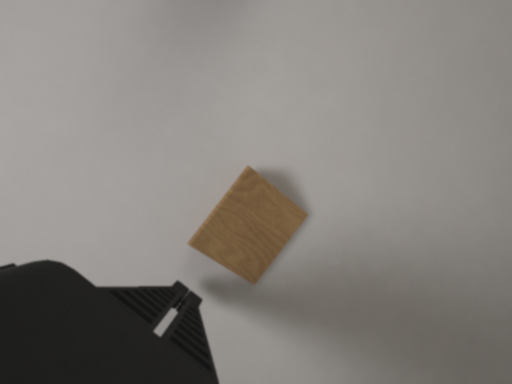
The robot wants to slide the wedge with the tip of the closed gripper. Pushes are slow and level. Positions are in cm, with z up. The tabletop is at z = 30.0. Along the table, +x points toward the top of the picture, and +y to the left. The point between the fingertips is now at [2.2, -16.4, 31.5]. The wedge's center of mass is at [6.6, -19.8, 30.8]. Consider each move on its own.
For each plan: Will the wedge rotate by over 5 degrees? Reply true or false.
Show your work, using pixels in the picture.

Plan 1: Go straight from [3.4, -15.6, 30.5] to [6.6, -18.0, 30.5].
Center of mass: [243, 221]
Path: [177, 271] to [215, 221]
Looking along the push, its line passes 1.4 cm left of the center of mass.
Pushing on the left turns it clockwise.
Answer: true

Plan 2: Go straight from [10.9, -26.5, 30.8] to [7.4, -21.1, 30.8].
Center of mass: [243, 221]
Path: [347, 153] to [263, 208]
The line of the push goes through the center of mass.
That leaves almost no lever to turn it.
Answer: false

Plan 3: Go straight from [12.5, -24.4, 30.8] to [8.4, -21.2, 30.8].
Center of mass: [243, 221]
Path: [314, 129] to [264, 193]
The line of the push goes through the center of mass.
That leaves almost no lever to turn it.
Answer: false

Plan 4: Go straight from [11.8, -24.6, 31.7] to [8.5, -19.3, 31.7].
Center of mass: [243, 221]
Path: [321, 136] to [233, 190]
Looking along the push, its line passes 1.9 cm right of the center of mass.
Pushing on the right turns it counterclockwise.
Answer: true

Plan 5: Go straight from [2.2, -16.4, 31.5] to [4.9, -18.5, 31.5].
Center of mass: [243, 221]
Path: [186, 294] to [220, 250]
The line of the push goes through the center of mass.
That leaves almost no lever to turn it.
Answer: false

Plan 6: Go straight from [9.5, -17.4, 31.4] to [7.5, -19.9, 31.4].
Center of mass: [243, 221]
Path: [203, 175] to [244, 207]
Looking along the push, its line passes 0.7 cm left of the center of mass.
Pushing on the left turns it clockwise.
Answer: true
